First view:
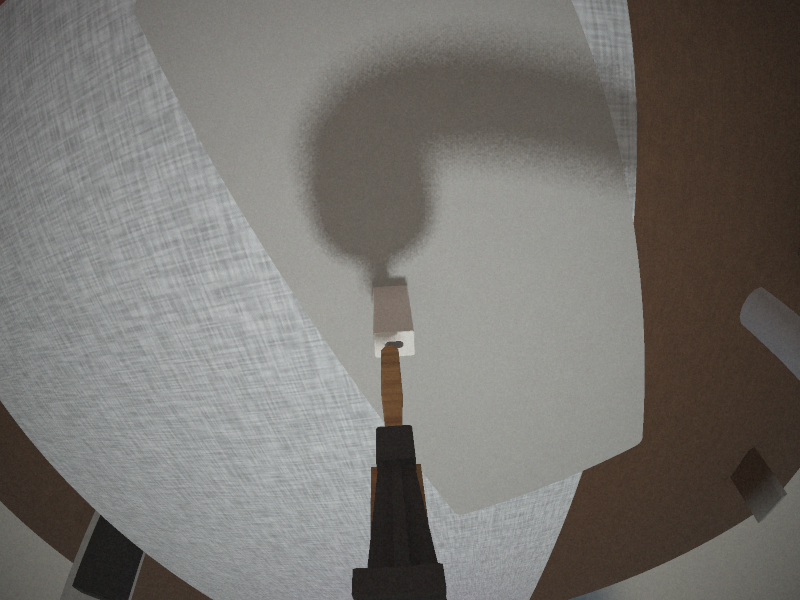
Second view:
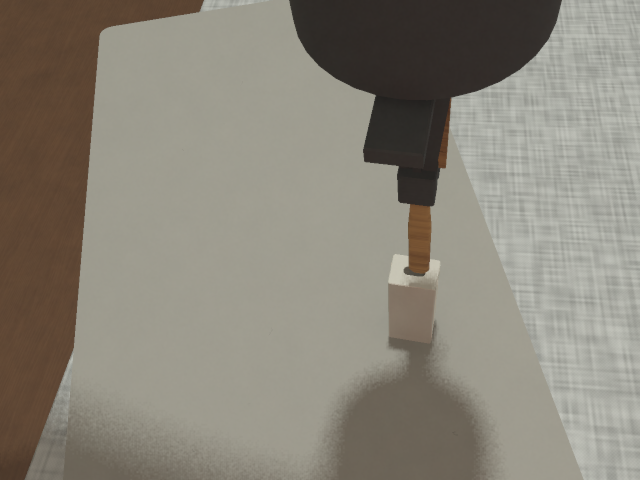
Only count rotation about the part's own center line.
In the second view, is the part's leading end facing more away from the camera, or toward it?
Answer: Away
